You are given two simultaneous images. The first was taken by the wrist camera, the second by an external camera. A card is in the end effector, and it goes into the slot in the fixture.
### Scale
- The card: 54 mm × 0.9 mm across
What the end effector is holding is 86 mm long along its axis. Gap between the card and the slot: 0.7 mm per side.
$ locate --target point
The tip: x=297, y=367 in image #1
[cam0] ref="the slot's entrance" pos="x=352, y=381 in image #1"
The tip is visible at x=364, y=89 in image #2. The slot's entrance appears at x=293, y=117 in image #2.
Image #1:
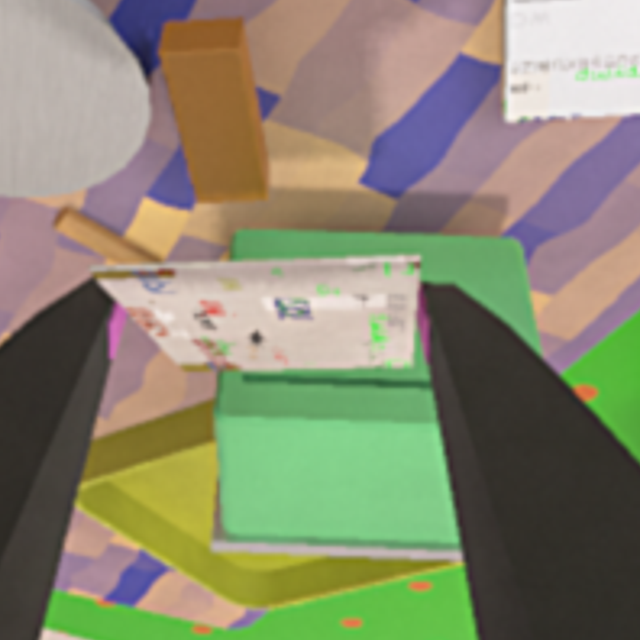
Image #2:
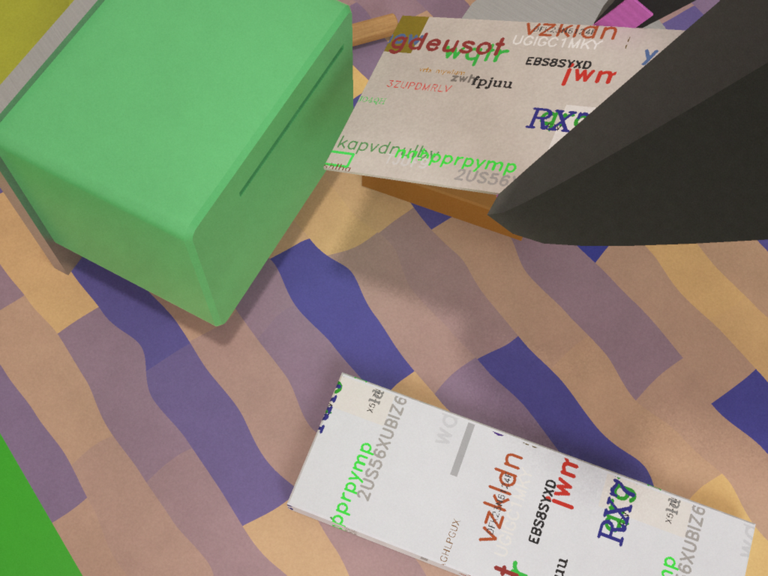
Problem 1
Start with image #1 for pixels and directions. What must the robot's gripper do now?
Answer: Tilt the card's tail end 4° right and 22° away from the camera, pivoting on its tip. Shift the card 14 mm right and 6 mm away from the camera. Then slide it straight in.
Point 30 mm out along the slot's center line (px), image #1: x=359, y=310
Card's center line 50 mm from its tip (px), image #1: x=275, y=316
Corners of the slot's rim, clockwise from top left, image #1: x=242, y=373, x=463, y=381, x=464, y=390, x=241, y=382
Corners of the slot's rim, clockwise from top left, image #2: x=343, y=43, x=343, y=48, x=240, y=197, x=239, y=192
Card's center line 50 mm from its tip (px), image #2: x=539, y=106
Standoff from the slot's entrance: 14 mm
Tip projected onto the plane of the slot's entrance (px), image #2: x=318, y=68
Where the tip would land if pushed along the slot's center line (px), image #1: x=296, y=399
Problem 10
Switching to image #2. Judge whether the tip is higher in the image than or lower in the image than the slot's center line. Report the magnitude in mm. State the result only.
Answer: Higher, 15 mm
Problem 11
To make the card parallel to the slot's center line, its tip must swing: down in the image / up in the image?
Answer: Up
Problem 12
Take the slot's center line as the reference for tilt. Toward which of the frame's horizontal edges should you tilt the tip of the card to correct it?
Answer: Toward the top edge
